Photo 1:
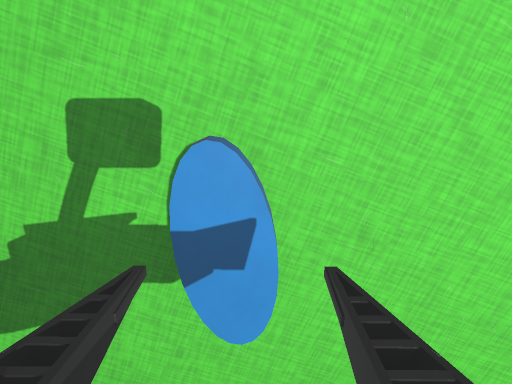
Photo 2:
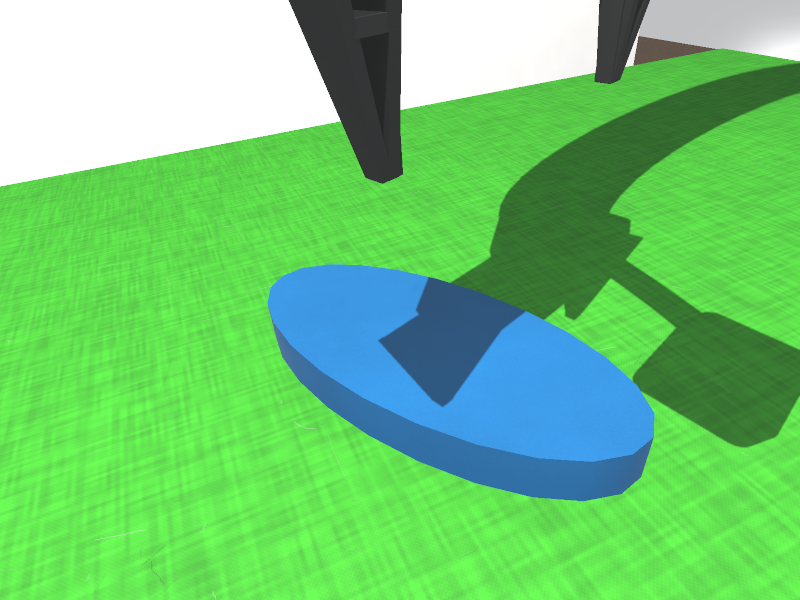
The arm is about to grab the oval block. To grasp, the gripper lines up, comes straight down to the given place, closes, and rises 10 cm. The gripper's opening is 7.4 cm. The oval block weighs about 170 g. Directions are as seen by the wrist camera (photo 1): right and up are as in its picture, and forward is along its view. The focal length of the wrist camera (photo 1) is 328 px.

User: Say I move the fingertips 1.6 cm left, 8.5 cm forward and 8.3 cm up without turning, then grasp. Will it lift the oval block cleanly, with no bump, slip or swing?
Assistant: No.

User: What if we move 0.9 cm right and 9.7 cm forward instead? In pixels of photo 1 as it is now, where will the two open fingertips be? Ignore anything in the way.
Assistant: (204, 237) and (307, 238)

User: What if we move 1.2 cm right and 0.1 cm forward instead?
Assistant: (175, 269) and (352, 270)

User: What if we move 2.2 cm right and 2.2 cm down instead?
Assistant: (198, 322) and (375, 323)

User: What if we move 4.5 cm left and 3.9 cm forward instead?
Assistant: (86, 252) and (225, 253)

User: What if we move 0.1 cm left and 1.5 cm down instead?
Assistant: (143, 305) and (321, 306)

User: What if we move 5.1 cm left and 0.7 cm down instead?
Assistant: (24, 288) and (201, 289)

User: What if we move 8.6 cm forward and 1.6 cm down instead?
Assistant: (188, 262) and (297, 263)
